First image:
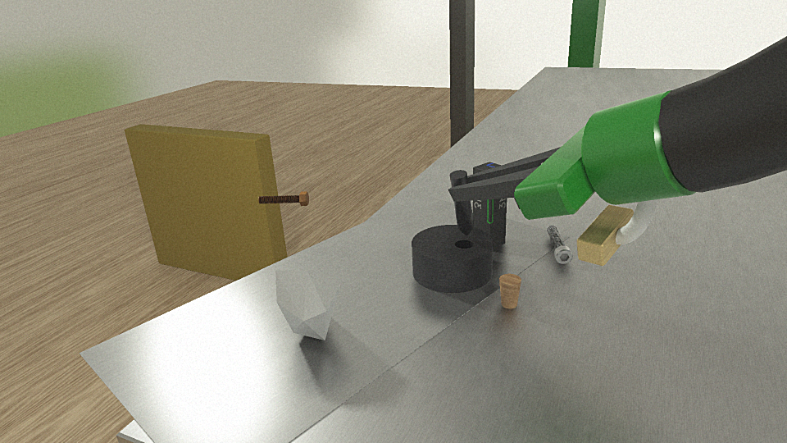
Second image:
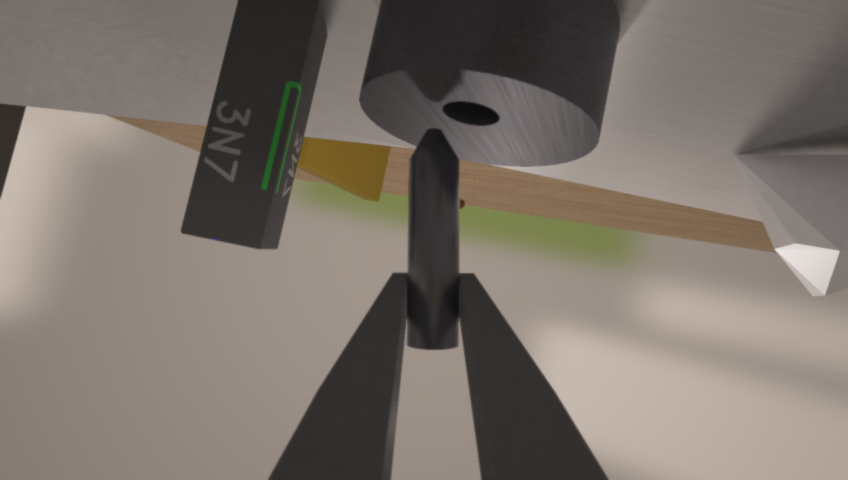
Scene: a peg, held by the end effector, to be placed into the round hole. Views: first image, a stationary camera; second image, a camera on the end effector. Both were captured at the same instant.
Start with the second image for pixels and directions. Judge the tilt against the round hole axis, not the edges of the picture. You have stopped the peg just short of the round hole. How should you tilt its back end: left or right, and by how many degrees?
Left, 12°

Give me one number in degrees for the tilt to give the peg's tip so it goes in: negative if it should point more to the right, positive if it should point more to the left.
-12°

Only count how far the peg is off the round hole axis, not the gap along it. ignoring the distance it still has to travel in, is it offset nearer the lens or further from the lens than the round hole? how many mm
further from the lens, 5 mm

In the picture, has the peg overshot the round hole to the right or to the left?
It has overshot to the left.
